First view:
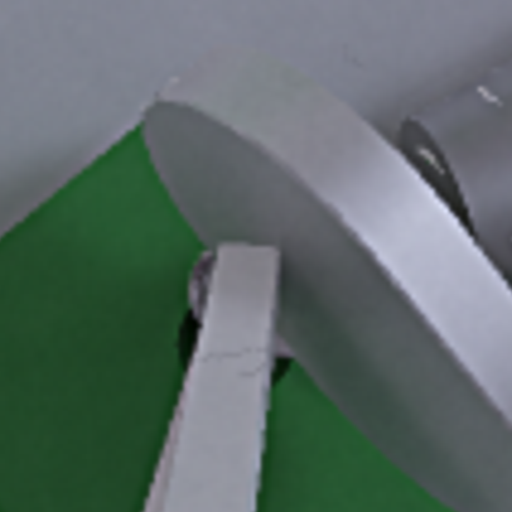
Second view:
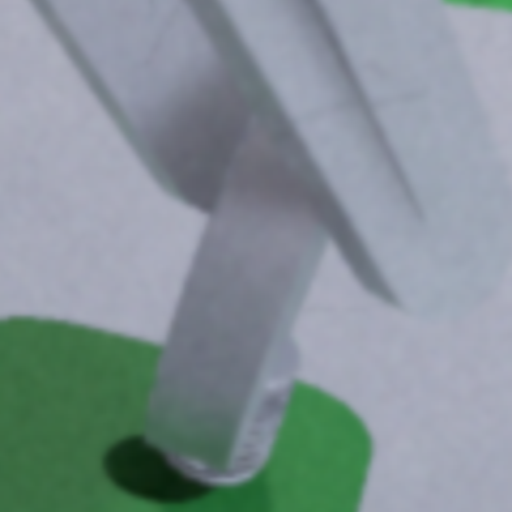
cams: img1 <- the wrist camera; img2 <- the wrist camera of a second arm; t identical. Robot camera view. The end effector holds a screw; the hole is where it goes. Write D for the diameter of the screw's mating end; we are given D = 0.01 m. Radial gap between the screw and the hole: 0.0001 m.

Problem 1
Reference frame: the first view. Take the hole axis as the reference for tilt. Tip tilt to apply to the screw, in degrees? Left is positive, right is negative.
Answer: -14°
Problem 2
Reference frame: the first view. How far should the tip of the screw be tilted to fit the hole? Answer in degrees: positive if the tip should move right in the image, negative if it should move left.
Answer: +14°
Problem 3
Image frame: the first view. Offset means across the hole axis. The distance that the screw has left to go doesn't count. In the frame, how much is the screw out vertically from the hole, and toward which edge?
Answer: 4.7 mm, toward the top edge
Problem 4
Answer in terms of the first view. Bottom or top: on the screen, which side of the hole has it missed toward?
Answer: top
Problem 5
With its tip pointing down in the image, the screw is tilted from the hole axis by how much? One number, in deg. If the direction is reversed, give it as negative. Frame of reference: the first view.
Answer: -2
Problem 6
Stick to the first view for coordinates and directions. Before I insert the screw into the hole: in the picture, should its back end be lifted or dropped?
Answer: Lifted
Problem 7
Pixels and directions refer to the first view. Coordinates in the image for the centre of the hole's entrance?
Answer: (236, 343)
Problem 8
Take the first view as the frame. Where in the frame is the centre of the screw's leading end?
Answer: (240, 289)
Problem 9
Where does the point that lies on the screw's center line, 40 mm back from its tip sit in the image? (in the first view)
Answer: (463, 320)
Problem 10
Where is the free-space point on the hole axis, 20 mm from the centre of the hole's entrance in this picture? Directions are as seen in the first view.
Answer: (271, 355)
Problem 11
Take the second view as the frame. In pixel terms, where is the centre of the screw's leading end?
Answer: (211, 444)
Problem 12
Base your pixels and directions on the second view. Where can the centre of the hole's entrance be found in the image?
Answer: (162, 467)
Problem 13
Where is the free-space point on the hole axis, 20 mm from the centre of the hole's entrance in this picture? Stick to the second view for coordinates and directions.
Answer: (191, 255)
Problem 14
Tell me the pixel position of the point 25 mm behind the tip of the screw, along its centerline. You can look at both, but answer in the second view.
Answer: (288, 217)
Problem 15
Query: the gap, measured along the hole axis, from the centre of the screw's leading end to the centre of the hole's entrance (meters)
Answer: 0.0012 m
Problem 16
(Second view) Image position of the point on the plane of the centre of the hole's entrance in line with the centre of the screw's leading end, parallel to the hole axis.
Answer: (209, 455)
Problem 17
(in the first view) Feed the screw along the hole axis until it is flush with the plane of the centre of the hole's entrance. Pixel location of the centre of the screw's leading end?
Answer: (238, 289)
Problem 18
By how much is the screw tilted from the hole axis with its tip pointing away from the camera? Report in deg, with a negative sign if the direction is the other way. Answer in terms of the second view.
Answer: +12
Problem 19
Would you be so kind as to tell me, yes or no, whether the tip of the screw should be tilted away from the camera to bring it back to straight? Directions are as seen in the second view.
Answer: No
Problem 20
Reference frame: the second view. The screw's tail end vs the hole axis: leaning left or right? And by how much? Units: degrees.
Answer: Right, 7 degrees
